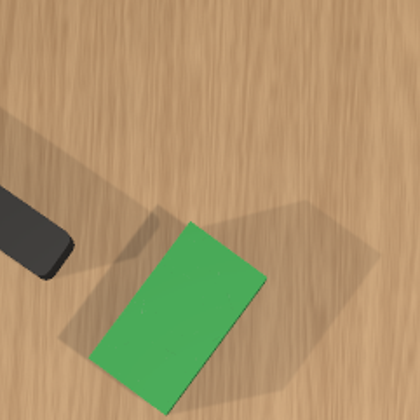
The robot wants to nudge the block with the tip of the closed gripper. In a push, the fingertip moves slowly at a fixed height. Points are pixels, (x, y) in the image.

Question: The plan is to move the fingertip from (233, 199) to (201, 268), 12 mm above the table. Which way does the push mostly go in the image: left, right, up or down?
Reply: down

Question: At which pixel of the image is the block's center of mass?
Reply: (178, 319)

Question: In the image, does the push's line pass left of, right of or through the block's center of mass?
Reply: Through it

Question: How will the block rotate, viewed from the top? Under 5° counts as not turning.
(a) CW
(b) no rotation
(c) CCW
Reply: b
